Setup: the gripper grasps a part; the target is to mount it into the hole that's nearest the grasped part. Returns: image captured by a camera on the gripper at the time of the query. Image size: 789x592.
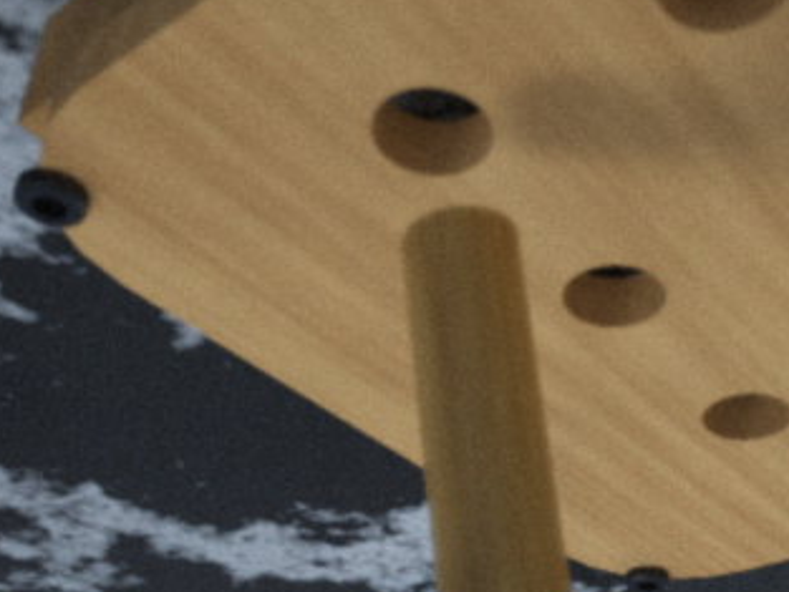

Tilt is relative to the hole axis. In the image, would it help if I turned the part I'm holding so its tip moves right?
Yes

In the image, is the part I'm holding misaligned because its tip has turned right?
No

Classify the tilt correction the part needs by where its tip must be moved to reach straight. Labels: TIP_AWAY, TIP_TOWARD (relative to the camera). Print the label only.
TIP_AWAY

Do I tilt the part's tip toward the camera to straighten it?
No.

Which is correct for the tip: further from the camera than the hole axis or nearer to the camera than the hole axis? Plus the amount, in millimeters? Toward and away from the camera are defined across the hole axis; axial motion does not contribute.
1.9 mm nearer

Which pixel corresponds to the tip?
(459, 241)

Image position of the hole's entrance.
(432, 133)

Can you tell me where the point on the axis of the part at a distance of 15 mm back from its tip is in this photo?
(484, 438)

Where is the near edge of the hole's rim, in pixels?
(435, 87)

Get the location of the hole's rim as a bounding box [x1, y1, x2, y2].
[370, 87, 493, 175]

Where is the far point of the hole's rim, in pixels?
(429, 175)

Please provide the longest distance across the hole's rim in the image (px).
124

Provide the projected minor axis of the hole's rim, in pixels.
87

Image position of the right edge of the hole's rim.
(493, 140)

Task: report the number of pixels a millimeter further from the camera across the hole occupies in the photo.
9.7

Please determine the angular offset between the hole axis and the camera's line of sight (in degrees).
47

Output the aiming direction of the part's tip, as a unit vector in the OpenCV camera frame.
[-0.13, -0.91, 0.39]

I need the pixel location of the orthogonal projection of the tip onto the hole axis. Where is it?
(421, 254)

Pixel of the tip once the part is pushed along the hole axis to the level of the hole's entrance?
(468, 118)
